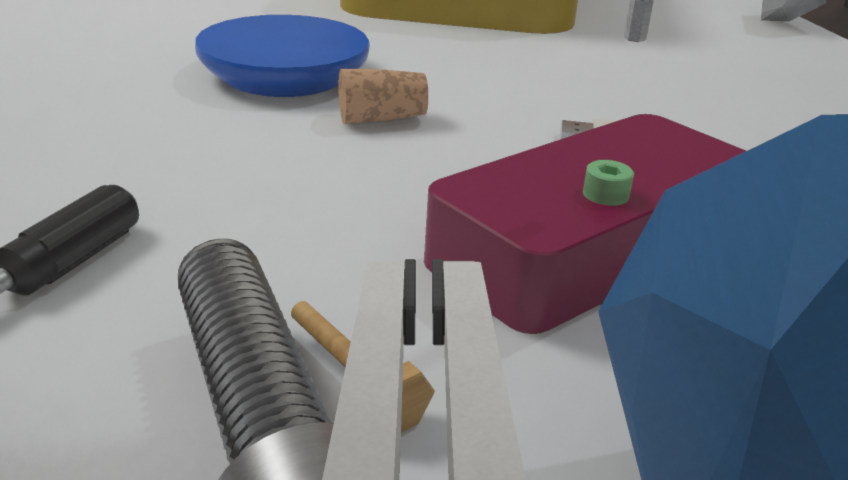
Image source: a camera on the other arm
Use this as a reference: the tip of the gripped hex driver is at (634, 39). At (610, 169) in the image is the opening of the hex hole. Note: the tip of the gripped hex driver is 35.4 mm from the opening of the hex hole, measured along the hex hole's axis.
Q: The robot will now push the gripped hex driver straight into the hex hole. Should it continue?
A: Yes. It's lined up and straight, so push it straight in.
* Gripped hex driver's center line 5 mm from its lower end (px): (638, 19)
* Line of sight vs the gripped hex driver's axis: 73.8 degrees
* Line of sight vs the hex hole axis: 65.4 degrees
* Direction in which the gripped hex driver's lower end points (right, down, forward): [-0.05, 0.86, 0.51]
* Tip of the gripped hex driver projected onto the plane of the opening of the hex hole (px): (610, 169)
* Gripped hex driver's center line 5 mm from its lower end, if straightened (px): (638, 19)
